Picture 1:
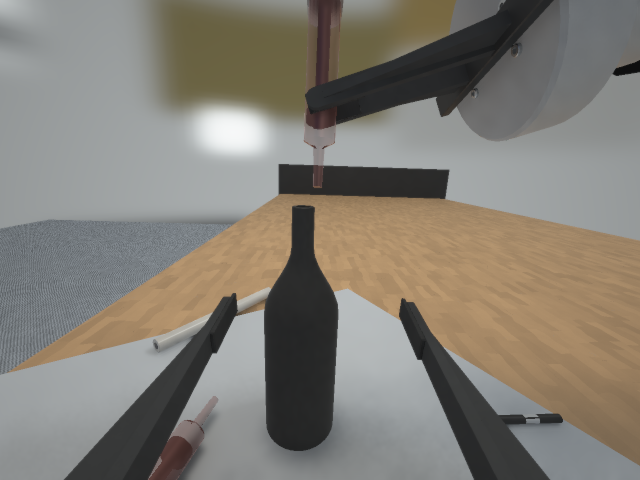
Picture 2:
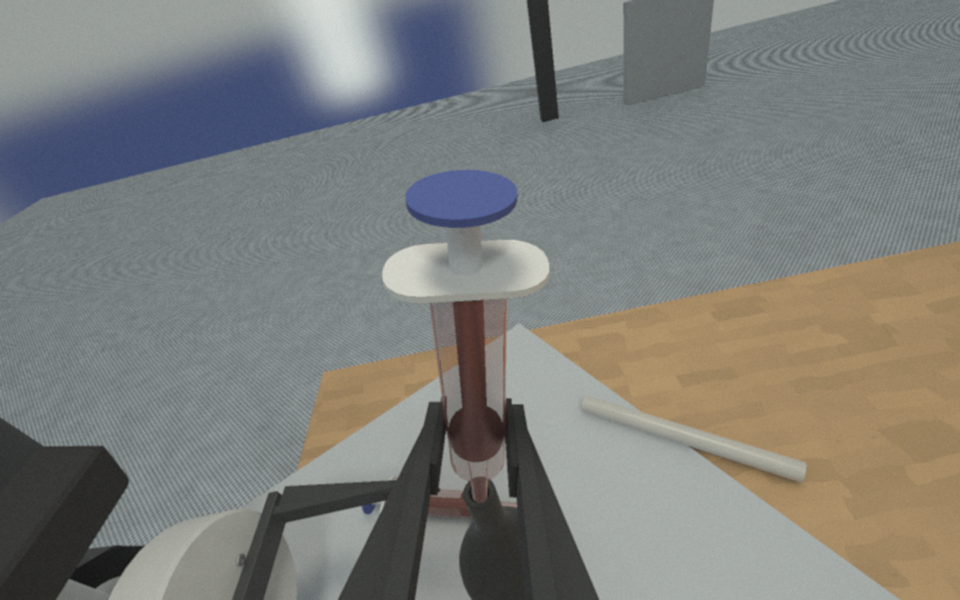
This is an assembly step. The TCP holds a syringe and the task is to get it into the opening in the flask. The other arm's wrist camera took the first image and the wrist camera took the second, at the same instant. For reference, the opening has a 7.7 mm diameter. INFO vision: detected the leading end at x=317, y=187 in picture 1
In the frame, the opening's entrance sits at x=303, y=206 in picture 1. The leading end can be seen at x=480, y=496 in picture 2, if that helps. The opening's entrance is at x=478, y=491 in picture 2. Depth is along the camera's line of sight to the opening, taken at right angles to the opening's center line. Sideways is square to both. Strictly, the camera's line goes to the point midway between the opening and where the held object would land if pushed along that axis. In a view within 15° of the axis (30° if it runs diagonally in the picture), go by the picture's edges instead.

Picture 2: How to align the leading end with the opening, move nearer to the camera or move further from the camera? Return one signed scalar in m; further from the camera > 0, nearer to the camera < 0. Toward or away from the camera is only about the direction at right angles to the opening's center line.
0.007
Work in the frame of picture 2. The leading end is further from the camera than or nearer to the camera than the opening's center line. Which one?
nearer
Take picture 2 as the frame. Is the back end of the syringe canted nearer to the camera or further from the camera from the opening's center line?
nearer
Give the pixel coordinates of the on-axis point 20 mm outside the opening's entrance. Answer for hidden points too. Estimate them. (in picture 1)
x=304, y=165
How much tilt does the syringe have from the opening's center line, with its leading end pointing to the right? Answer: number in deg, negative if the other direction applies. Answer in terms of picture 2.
-9
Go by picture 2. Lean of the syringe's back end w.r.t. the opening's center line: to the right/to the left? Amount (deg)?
right, 9 degrees
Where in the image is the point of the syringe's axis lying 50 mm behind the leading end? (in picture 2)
x=473, y=395
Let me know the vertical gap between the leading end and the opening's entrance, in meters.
0.010 m
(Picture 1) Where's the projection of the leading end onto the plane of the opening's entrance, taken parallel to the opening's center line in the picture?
x=316, y=206
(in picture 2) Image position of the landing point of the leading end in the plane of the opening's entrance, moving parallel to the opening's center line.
x=486, y=510
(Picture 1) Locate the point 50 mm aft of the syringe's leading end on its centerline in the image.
x=321, y=84
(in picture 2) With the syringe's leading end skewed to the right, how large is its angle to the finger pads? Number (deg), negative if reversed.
3
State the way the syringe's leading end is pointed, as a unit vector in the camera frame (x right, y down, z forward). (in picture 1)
[-0.04, 1.00, 0.07]
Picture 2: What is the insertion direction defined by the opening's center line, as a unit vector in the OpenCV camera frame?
[0.21, 0.75, 0.62]
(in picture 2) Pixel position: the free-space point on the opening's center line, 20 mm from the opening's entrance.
x=465, y=460
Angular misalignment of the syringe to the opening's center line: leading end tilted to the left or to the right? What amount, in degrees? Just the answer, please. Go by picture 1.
left, 1 degree
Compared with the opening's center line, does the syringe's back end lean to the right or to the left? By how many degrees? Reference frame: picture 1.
right, 1 degree
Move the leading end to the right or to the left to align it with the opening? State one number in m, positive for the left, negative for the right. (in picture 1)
0.007
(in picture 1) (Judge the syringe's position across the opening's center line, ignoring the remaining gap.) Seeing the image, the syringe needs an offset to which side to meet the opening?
The left
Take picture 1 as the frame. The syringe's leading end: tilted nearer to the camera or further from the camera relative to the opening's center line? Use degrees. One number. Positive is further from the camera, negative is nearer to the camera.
-10
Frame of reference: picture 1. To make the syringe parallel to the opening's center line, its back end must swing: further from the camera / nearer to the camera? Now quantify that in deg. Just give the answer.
nearer, 10 degrees
